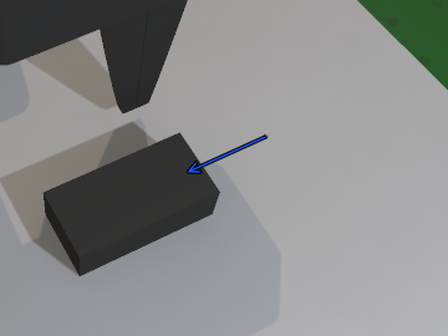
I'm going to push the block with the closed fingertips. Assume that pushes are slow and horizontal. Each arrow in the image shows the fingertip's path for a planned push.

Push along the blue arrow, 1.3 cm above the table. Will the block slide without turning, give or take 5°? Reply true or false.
true
